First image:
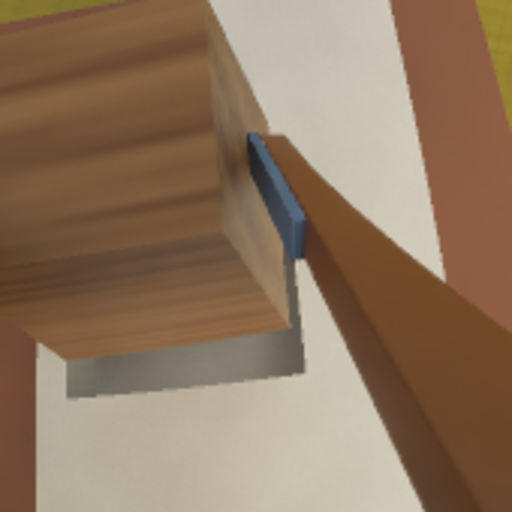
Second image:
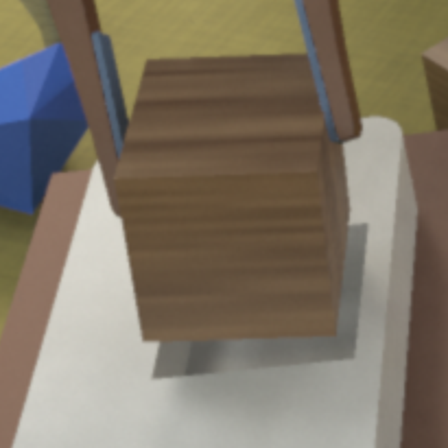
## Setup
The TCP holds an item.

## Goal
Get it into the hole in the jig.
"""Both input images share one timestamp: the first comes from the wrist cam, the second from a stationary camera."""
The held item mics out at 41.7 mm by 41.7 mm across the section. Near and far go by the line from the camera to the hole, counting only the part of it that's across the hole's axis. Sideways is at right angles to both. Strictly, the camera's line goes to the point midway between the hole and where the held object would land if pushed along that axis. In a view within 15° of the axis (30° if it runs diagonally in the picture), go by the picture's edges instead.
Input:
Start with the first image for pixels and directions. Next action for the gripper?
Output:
Swing the item's top 5° right and 3° to the near side, pivoting on its bottom. Shift the item 2 mm left and 3 mm to the near side. Then push it straight in.
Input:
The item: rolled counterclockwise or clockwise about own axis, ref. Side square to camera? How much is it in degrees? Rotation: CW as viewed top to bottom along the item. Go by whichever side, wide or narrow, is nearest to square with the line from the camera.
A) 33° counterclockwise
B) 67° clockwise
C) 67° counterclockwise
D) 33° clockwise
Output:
D
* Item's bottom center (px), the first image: (169, 240)
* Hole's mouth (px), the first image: (178, 277)
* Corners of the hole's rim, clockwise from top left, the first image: (67, 189), (282, 157), (306, 373), (66, 399)
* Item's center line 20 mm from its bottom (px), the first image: (133, 196)
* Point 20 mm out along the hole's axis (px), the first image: (154, 236)
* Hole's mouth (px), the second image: (264, 298)
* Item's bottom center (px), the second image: (250, 273)
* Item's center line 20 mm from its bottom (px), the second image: (240, 202)
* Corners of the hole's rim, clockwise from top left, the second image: (181, 242), (368, 222), (354, 358), (151, 379)
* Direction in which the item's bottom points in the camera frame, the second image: [0.05, 0.88, 0.47]
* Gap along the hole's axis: 10 mm
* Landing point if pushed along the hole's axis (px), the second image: (259, 308)
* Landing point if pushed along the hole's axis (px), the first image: (181, 261)
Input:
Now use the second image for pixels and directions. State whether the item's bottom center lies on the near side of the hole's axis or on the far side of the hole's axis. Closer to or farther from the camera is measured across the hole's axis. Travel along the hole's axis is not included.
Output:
Near side
